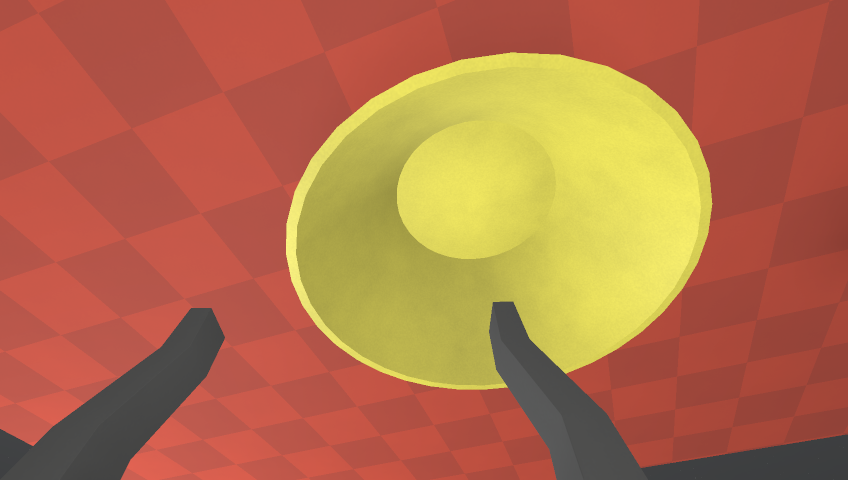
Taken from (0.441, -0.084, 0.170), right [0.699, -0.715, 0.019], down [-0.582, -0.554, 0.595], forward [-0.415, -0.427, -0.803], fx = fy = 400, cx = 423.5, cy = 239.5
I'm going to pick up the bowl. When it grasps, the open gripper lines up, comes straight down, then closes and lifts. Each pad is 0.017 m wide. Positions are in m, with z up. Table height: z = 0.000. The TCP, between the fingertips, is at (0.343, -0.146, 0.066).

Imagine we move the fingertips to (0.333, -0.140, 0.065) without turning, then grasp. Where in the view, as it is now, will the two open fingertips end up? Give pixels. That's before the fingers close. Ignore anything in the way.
(192, 324) and (459, 319)

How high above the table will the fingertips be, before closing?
0.065 m

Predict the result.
The fingers miss it, and close on air.
